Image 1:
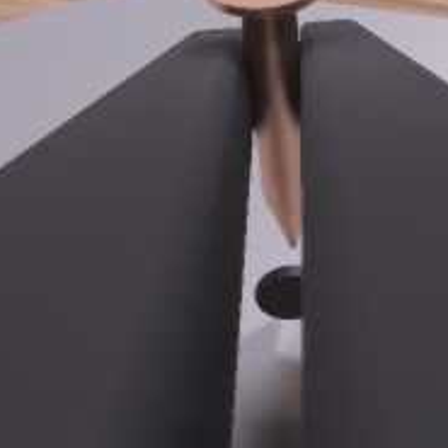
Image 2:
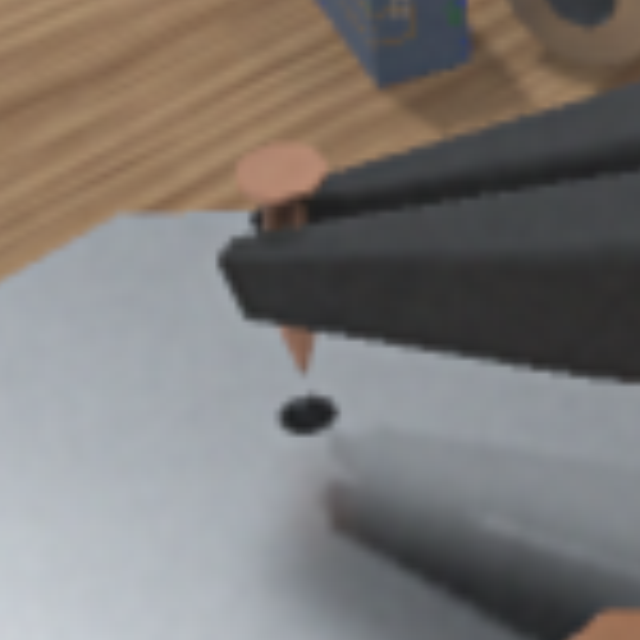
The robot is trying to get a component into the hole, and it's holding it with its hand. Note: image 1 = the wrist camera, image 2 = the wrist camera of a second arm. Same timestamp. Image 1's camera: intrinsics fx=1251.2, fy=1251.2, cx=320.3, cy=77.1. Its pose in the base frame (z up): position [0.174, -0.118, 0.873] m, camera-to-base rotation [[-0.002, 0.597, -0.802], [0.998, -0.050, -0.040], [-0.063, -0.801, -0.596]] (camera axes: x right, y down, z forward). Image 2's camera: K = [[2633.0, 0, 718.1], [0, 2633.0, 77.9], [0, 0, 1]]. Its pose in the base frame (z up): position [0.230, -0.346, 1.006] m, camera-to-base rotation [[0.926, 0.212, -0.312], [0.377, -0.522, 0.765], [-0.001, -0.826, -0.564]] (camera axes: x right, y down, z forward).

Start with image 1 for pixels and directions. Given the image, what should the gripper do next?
It's lined up and straight, so push it straight in.
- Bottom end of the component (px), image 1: (293, 245)
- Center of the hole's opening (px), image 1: (291, 291)
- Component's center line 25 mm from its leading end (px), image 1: (271, 44)
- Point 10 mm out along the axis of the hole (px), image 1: (284, 221)
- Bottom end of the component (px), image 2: (304, 373)
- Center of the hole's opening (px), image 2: (308, 414)
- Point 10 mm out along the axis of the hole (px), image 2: (301, 355)
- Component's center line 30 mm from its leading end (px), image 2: (282, 186)
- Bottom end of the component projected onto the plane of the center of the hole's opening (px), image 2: (309, 411)
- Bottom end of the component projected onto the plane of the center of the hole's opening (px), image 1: (297, 289)
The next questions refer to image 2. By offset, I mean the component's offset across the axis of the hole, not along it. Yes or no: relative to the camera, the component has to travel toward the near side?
Yes
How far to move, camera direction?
1 mm toward the camera.
